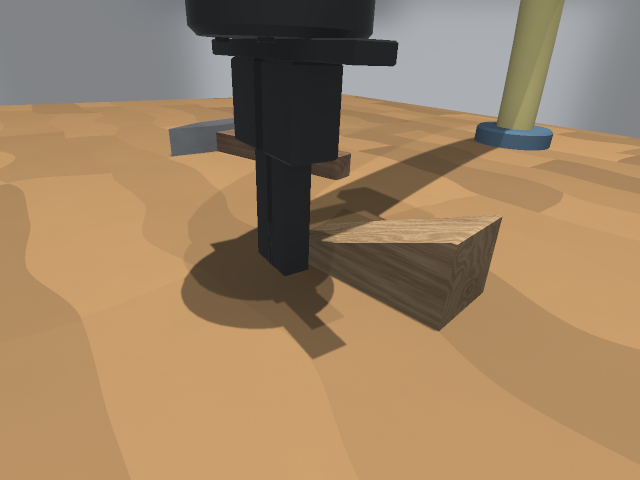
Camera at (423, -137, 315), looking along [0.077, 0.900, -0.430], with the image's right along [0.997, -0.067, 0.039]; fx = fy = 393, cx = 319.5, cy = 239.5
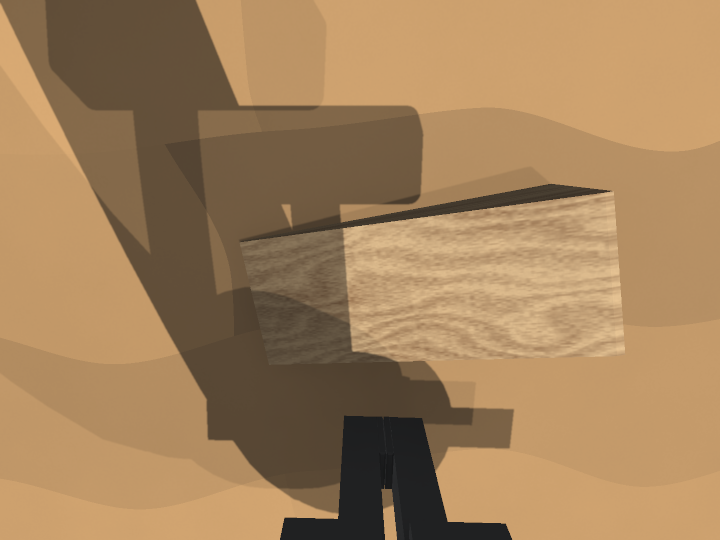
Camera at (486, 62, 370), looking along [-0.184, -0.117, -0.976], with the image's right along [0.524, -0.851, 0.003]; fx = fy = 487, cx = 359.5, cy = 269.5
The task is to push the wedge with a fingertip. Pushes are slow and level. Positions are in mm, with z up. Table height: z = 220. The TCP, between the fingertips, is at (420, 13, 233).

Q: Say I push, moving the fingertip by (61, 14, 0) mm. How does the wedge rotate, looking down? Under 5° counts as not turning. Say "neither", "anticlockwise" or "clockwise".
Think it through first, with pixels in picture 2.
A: The push goes from (382, 432) to (454, 244).
In picture 2, it goes mostly up.
The center of mass is at (456, 277).
The push's line passes left of the center of mass.
Pushing up, left of the center of mass, turns it clockwise.
Answer: clockwise

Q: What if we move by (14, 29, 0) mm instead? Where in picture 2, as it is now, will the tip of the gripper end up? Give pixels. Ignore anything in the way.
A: (324, 351)

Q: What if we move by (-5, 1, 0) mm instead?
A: (370, 442)
